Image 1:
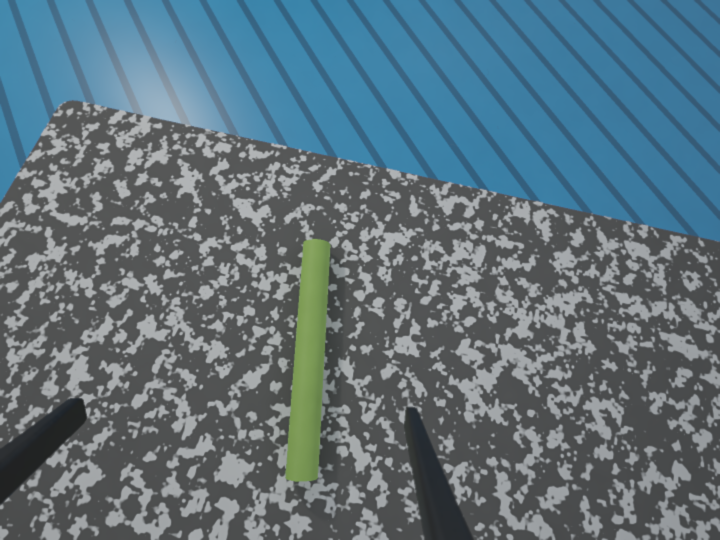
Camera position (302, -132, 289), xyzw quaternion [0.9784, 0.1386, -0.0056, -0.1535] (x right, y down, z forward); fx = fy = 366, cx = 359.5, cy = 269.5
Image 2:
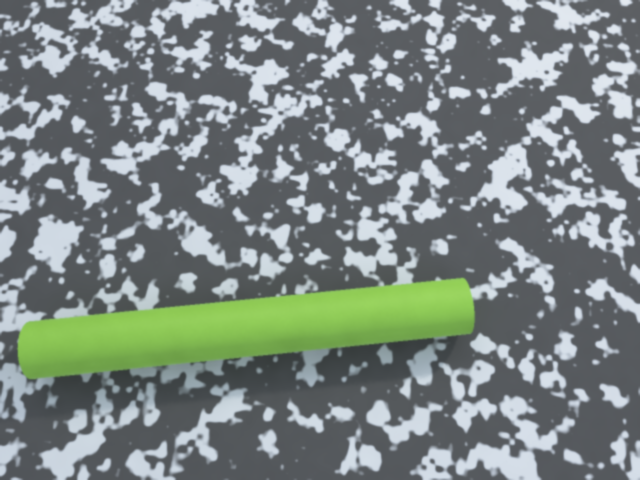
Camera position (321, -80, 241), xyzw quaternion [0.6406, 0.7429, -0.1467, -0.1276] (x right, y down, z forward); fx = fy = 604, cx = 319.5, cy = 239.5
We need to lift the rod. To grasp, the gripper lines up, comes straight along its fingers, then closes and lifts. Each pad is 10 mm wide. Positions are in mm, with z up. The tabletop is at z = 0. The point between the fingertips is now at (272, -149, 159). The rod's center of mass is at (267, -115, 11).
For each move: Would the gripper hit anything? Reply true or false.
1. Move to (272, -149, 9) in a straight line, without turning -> false
